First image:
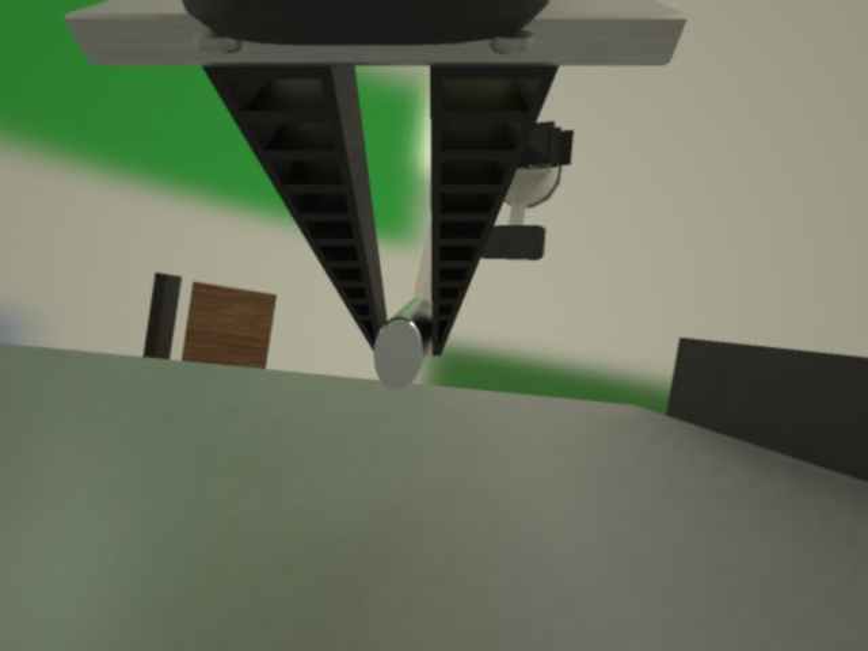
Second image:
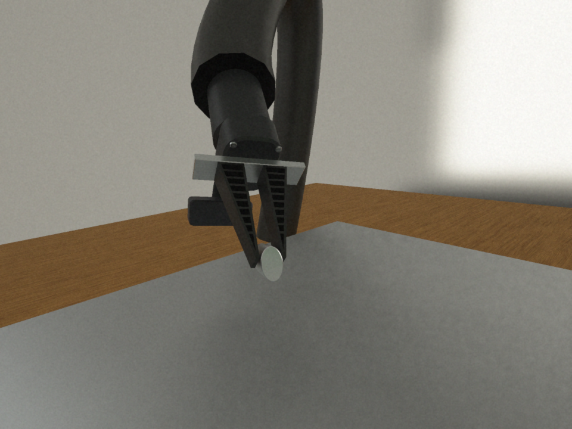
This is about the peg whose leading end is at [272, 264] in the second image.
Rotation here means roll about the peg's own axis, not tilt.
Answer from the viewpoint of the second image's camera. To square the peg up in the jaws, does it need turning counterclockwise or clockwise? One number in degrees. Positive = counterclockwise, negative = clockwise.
-7.6
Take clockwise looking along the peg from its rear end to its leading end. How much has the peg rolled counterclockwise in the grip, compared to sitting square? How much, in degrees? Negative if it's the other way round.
-7.6
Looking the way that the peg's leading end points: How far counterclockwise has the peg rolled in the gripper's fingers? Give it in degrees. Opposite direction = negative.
-7.6
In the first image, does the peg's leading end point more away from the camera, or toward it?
away
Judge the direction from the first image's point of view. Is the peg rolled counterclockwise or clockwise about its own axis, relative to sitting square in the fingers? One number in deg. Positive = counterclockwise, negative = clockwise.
-7.6
